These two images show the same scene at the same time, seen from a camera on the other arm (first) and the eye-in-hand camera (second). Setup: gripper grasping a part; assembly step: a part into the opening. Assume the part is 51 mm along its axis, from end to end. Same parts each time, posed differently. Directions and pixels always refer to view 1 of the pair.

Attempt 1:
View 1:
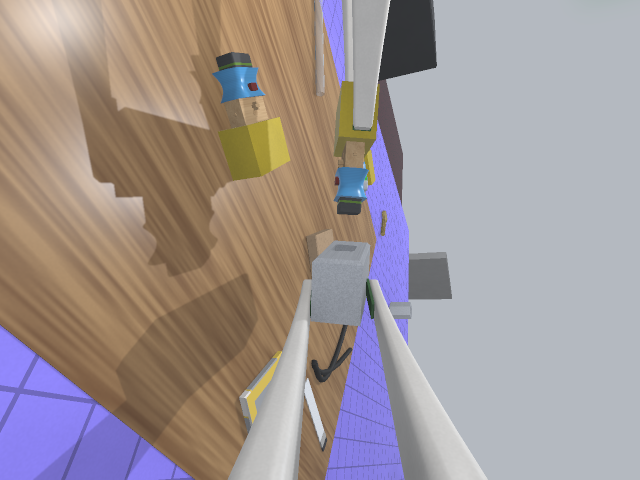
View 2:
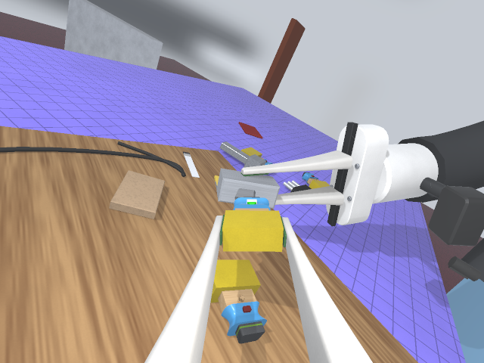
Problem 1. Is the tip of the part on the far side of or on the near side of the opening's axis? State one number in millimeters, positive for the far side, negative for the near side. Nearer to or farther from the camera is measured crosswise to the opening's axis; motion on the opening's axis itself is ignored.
-2

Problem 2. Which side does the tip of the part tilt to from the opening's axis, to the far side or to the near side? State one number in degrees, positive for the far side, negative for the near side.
-9

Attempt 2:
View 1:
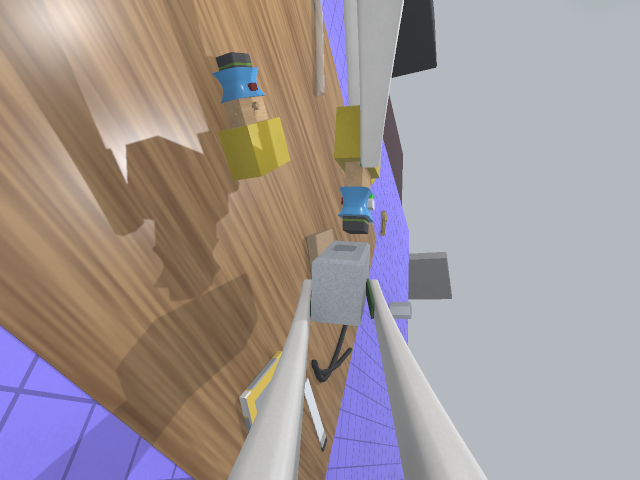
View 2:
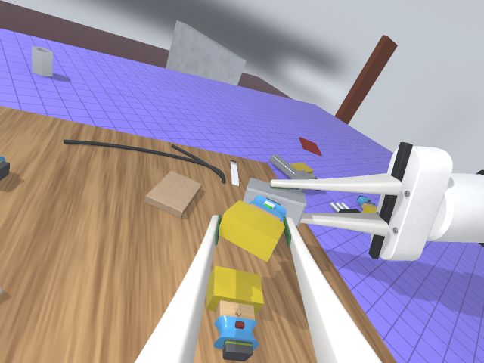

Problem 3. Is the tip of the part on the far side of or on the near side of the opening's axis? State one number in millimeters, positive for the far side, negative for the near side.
-1

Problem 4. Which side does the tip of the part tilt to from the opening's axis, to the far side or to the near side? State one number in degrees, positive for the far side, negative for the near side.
-14

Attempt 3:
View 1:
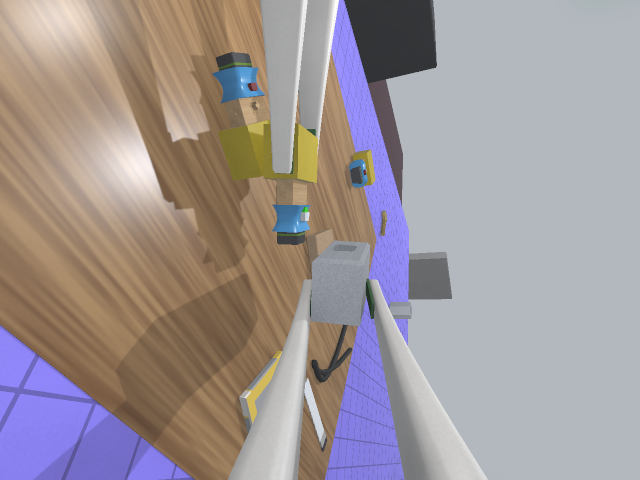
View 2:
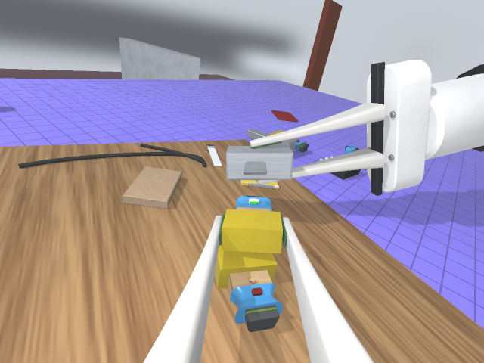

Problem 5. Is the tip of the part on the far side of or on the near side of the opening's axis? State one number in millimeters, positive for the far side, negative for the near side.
+6

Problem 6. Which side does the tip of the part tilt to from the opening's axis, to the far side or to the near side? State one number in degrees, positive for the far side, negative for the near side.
-3

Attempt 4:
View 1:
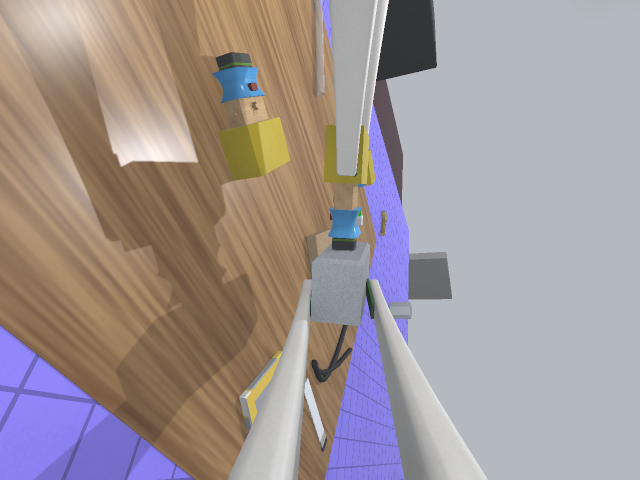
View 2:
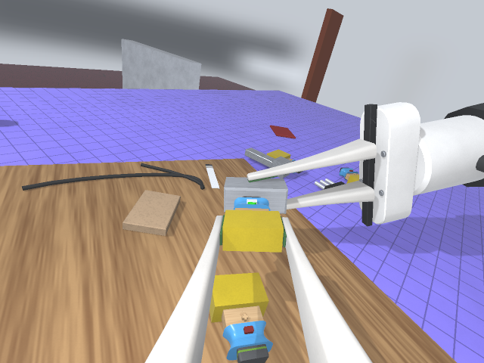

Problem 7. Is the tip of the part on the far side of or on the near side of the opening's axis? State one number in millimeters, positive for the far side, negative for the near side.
0

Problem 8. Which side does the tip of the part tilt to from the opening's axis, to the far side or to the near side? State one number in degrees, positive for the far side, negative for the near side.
0

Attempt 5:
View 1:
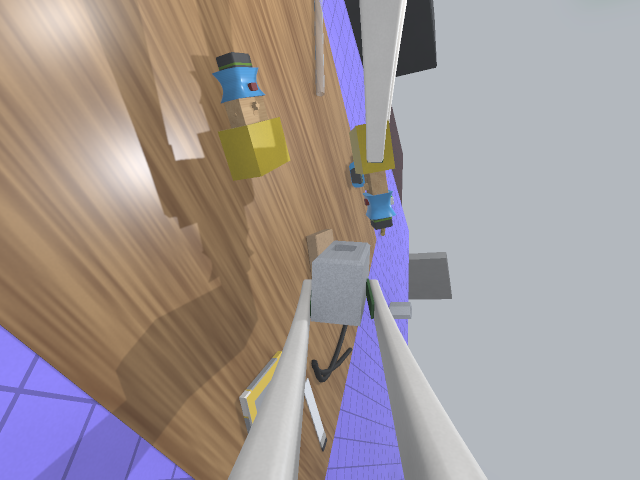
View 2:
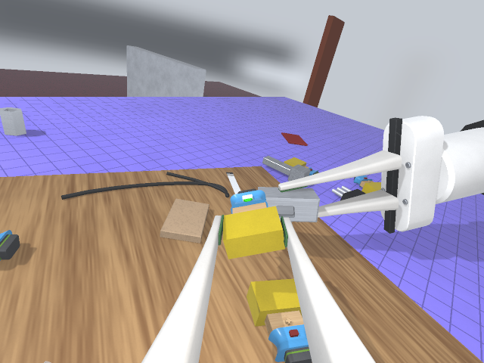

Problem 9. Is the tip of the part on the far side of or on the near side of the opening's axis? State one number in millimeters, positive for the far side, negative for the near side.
+29

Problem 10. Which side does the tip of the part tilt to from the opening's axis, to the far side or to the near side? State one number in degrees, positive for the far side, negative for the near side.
+4

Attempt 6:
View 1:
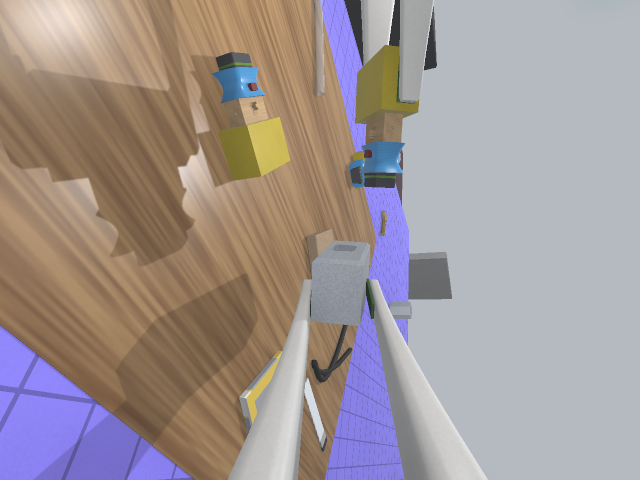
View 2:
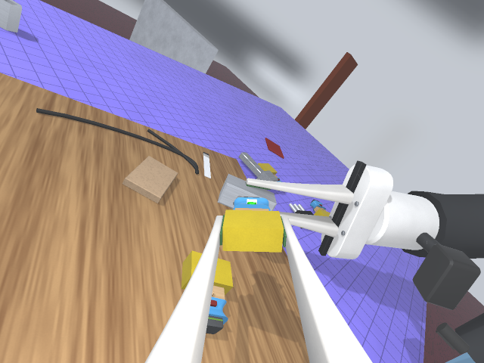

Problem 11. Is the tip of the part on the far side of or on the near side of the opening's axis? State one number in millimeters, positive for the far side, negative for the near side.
-1

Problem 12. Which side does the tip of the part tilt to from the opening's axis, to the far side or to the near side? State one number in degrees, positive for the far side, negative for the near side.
0
